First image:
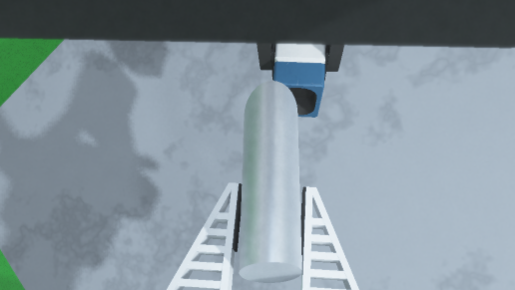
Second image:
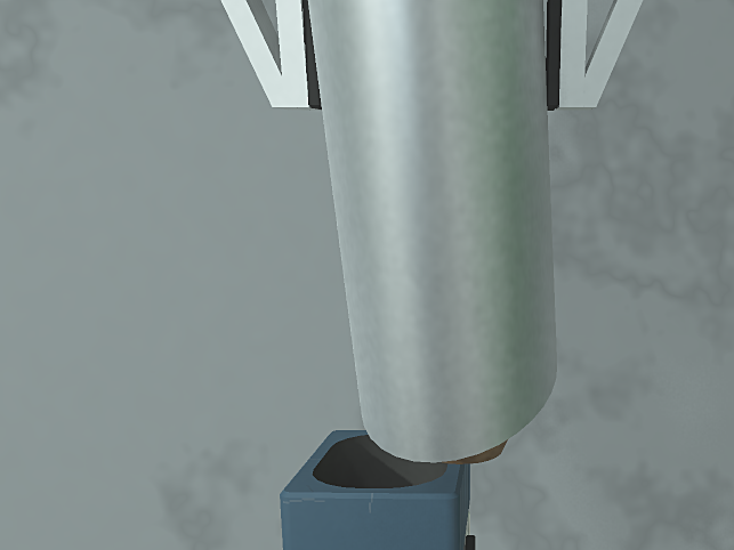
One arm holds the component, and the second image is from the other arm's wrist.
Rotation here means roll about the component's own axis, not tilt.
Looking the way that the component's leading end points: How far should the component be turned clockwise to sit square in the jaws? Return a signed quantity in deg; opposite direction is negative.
-2.7
